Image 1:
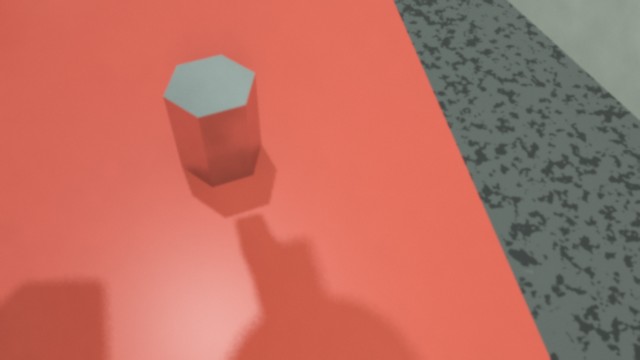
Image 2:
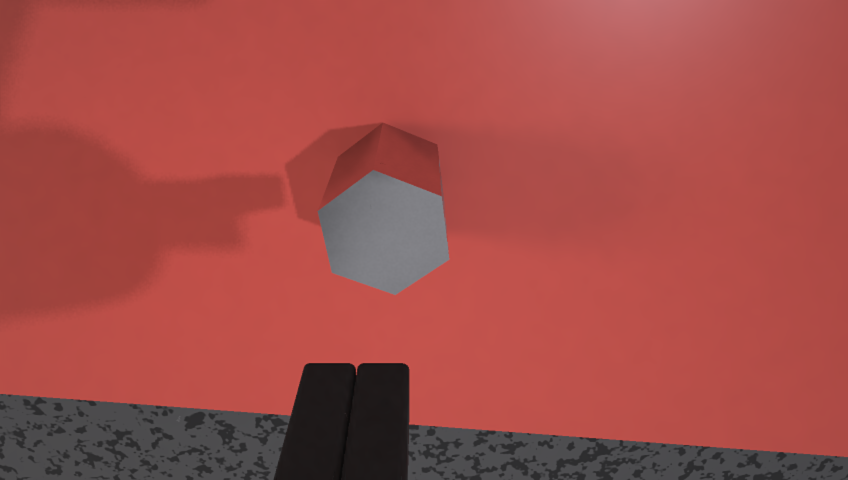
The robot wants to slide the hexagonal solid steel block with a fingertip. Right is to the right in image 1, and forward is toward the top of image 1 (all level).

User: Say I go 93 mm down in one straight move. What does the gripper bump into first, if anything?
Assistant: The hexagonal solid steel block
